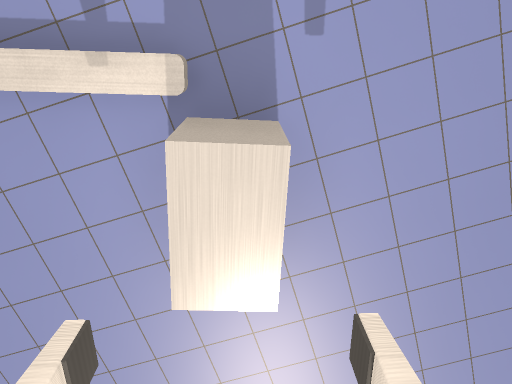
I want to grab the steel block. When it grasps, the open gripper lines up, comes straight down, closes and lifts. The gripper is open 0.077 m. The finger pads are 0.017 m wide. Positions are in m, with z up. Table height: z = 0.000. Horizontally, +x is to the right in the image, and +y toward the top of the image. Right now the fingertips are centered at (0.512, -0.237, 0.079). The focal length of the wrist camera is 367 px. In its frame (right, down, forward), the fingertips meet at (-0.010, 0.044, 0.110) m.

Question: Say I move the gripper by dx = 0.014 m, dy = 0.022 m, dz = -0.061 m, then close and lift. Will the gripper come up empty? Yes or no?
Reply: No

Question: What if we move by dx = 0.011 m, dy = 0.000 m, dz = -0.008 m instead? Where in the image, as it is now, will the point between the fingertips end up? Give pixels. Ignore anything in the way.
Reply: (258, 320)

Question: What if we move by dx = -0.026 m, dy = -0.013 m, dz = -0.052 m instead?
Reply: (173, 279)

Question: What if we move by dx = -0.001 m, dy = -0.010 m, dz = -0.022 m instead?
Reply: (226, 317)
